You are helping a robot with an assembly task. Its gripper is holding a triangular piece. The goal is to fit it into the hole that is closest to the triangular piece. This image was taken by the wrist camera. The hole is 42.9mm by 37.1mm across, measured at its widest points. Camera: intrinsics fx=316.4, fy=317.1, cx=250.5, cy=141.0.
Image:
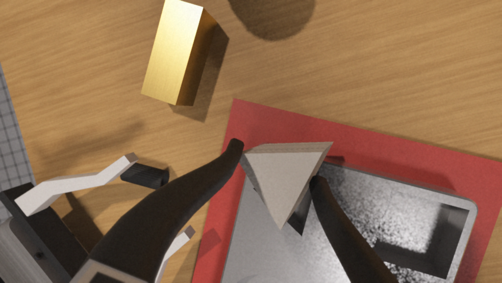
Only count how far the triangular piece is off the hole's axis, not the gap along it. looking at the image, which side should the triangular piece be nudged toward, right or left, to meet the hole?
left
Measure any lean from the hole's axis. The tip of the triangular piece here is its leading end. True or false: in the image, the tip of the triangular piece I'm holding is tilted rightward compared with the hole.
True
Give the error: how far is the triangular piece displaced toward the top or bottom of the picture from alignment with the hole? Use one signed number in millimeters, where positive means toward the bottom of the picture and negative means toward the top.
-23.7 mm
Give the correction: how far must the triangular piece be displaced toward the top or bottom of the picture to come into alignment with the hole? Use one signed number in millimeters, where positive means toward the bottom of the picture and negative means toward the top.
+23.7 mm
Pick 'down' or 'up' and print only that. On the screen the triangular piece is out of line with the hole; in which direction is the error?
up
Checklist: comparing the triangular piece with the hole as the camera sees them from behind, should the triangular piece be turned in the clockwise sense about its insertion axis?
No
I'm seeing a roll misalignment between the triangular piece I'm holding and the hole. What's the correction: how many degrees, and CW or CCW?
13° CCW
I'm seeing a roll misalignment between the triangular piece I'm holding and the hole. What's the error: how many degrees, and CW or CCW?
13° CW
